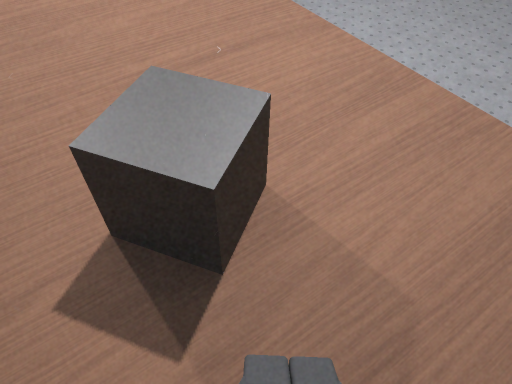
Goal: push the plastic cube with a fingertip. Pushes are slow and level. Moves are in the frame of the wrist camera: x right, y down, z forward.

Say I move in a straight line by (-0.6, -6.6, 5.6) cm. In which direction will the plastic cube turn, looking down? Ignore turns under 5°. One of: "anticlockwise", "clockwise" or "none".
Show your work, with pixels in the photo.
The push goes from (287, 372) to (259, 129).
In the photo, it goes mostly up.
The center of mass is at (186, 168). Projected to the push's height, it's at (182, 144).
The push's line passes right of the center of mass.
Pushing up, right of the center of mass, turns it counterclockwise.
Answer: anticlockwise
